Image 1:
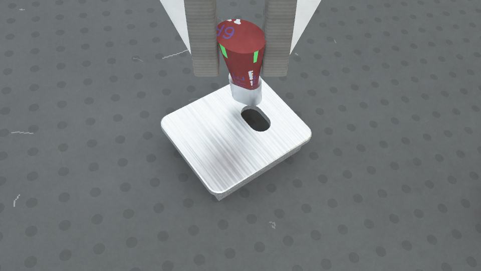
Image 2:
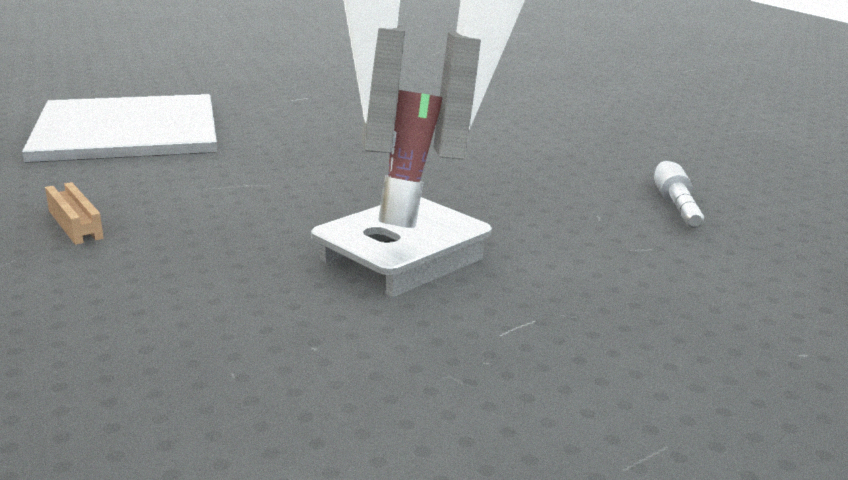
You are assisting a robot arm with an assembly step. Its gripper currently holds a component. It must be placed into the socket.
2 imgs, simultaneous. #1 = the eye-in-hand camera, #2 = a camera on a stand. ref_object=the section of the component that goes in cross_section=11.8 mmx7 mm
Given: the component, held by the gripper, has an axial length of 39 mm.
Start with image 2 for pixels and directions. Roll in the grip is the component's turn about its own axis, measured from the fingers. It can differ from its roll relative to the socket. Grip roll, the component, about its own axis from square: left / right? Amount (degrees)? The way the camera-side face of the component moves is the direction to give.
24° left
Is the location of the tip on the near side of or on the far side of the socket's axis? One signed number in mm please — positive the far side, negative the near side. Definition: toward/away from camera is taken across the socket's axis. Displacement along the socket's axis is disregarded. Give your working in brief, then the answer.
Image 2: tip at (396, 224), socket at (381, 234)
Image 1: tip at (247, 96), socket at (255, 118)
Let g be the gap along the axis, d the offset away from image 2's camera, and s the offset to the right in image 2
s ≈ 4.5 mm
In image 2 it looks 3.1 mm out along the axis: 0.91 g + 0.41 d = 3.1
In image 1 it looks 7.2 mm out along the axis: 0.61 g - 0.79 d - 0.08 s = 7.2
Solving: g = 5.7 mm, d = -5.1 mm
Answer: -5.1
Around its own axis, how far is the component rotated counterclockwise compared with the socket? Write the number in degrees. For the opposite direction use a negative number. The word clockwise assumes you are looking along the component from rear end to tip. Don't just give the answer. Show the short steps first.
Across its tip, its midline runs from (379, 220) to (414, 227)
Matched to the socket, that would run from (384, 220) to (409, 228)
So it's rolled about 29° counterclockwise
Answer: 29
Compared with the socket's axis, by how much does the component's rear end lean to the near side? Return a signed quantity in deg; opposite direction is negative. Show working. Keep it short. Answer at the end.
If it were straight, the component would be seen about 67° from end-on
It's seen about 81° from end-on
Its rear end leans 81 - 67 = 14° to the far side, so its tip points to the near side
Answer: -14
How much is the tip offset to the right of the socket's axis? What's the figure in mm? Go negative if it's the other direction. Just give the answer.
4.5
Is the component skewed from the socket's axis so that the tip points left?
Yes
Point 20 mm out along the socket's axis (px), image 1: (263, 83)
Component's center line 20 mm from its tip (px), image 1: (243, 69)
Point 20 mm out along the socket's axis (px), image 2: (382, 173)
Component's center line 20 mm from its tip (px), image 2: (407, 158)
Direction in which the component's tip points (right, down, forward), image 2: [-0.16, 0.97, 0.16]
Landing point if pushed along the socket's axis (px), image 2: (396, 241)
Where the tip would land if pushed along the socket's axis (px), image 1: (245, 105)
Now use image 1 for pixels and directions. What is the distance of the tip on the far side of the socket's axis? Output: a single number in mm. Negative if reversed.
4.8
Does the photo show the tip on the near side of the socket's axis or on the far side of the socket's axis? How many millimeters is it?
4.8 mm to the far side
